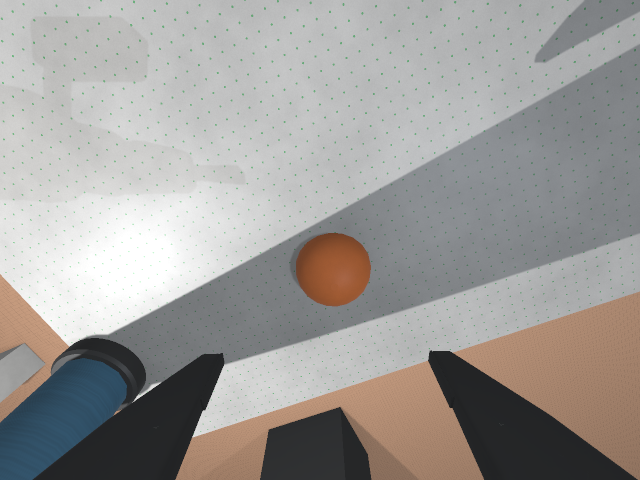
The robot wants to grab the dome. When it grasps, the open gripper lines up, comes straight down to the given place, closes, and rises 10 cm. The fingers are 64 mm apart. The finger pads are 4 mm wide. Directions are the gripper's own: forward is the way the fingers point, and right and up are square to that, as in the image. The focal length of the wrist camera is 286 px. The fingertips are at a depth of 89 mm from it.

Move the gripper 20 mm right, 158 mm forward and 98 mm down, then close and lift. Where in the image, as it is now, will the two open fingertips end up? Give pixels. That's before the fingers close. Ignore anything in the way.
(311, 315) and (378, 314)

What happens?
The fingers miss it, and close on air.
